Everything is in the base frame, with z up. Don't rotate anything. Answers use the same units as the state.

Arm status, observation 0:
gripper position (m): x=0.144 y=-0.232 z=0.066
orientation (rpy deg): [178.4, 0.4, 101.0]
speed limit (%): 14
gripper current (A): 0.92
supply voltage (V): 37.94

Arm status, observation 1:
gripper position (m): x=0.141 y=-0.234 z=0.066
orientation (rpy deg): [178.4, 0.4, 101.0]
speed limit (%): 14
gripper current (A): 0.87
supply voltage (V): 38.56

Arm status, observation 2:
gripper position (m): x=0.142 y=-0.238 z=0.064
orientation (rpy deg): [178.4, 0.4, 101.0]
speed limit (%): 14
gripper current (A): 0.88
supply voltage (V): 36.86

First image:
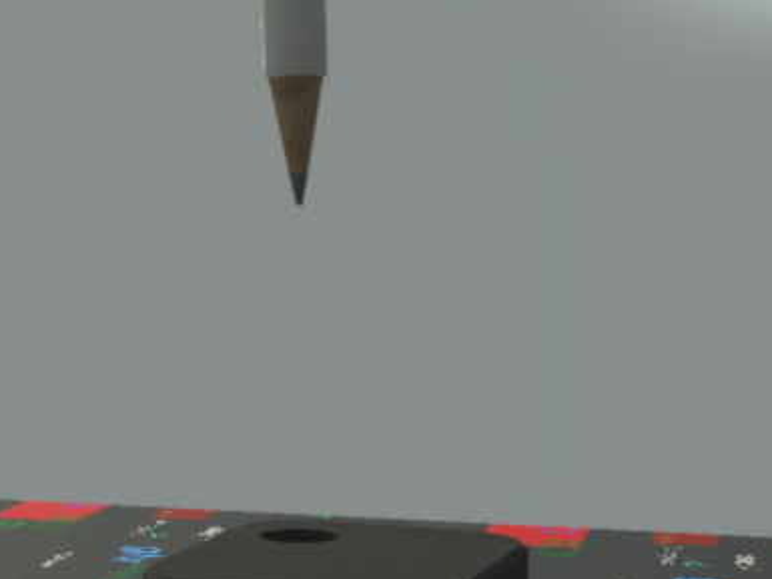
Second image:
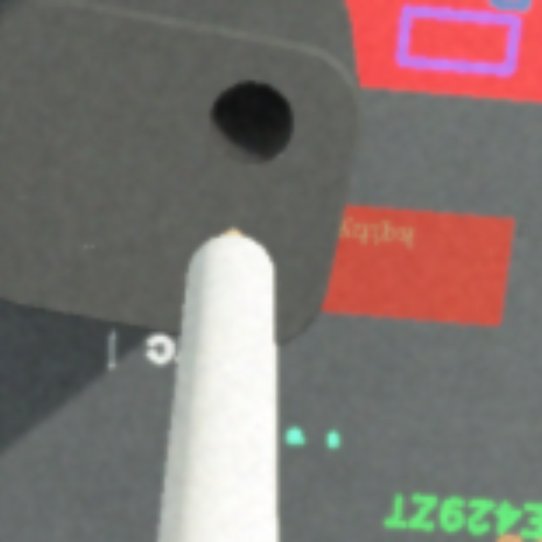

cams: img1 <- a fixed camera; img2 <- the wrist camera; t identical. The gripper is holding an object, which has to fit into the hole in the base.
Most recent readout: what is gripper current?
0.88 A

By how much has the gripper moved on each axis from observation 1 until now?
x=0.001 y=-0.004 z=-0.002
